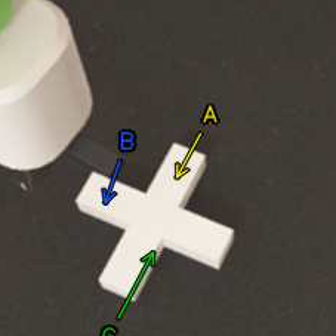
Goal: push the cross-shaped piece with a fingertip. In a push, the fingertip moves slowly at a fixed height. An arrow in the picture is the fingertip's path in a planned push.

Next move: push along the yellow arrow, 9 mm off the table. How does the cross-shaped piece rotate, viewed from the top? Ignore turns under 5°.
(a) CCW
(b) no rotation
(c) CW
b

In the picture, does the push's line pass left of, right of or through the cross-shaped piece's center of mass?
Through it

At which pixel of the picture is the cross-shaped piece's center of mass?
(155, 220)

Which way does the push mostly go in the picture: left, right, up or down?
down
